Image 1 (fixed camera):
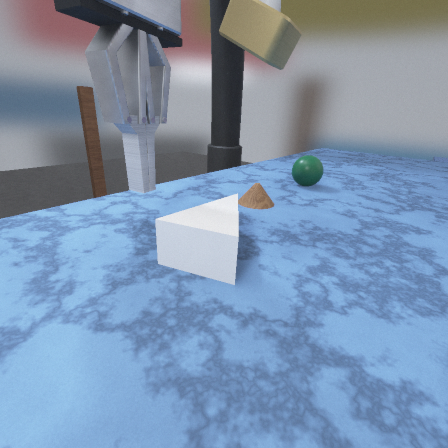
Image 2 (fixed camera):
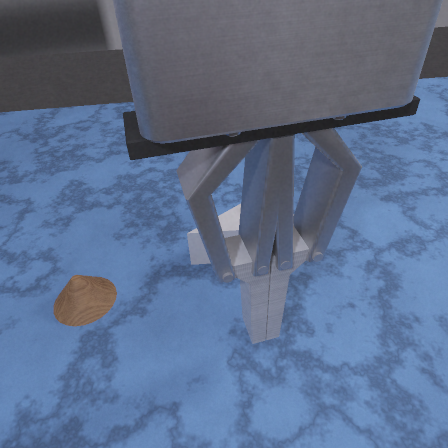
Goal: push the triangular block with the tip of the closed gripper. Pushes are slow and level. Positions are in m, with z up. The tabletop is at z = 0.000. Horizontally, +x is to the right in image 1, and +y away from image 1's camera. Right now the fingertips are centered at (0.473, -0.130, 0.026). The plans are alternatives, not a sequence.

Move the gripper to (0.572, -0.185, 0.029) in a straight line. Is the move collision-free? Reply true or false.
false

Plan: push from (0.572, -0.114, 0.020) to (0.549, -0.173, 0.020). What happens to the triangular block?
It slides along with almost no turn.

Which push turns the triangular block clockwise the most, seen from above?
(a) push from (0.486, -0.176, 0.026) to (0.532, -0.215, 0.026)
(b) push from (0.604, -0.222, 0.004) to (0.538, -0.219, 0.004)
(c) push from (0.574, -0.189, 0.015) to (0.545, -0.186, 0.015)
(b)

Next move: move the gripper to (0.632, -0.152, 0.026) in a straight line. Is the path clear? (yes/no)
no
